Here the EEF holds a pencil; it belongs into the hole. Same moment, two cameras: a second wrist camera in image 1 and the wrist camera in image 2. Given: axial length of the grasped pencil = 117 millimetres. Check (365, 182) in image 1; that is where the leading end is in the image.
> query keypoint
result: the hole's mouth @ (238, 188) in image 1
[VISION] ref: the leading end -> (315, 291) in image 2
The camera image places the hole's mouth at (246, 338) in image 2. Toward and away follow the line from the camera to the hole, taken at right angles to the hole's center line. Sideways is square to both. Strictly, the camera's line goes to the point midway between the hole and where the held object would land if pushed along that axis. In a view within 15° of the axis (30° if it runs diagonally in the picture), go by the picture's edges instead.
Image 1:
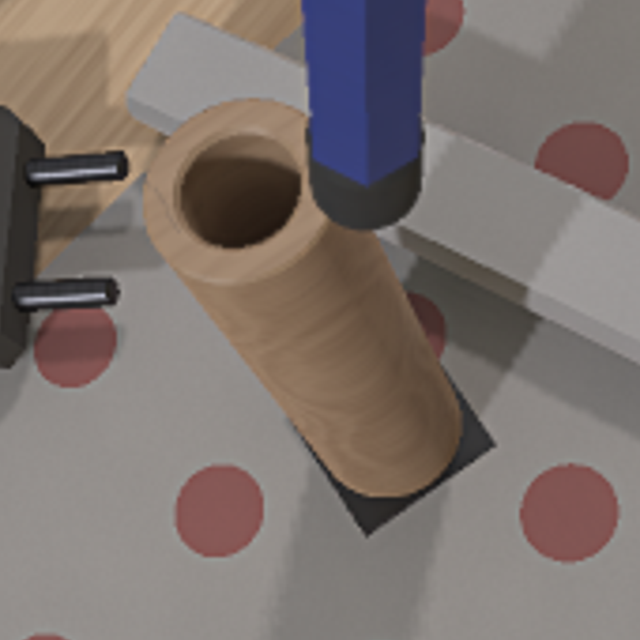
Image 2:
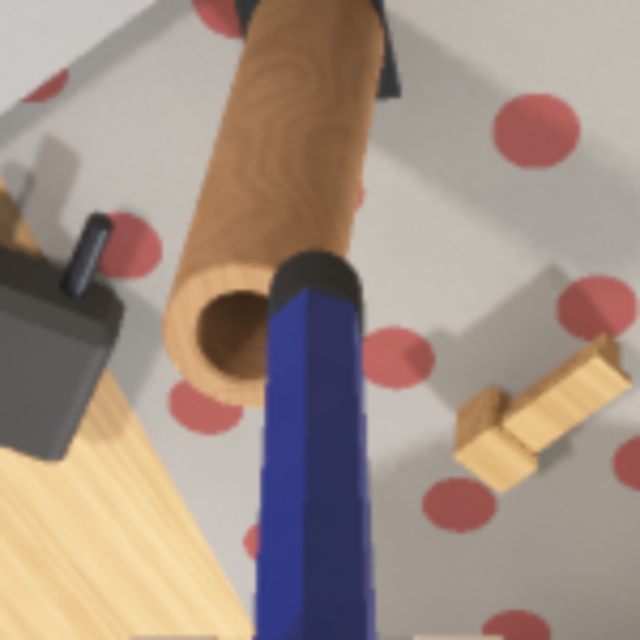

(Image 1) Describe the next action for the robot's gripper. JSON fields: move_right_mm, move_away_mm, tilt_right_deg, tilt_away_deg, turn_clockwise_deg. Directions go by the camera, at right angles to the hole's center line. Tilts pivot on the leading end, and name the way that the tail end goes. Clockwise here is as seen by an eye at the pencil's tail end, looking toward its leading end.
{"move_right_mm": -10.6, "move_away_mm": 10.2, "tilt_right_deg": -9, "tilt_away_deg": 7, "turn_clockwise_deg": 0}
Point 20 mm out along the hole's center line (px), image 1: (180, 95)
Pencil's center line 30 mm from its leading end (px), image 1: (363, 33)
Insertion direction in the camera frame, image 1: [0.16, 0.27, 0.95]
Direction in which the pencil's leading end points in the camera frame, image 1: [-0.03, 0.24, 0.97]
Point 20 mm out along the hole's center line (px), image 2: (222, 439)
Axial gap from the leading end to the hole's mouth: 7.9 mm
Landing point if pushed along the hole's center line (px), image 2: (323, 253)
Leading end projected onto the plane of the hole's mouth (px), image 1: (382, 216)

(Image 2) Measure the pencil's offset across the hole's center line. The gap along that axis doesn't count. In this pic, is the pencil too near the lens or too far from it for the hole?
Too near
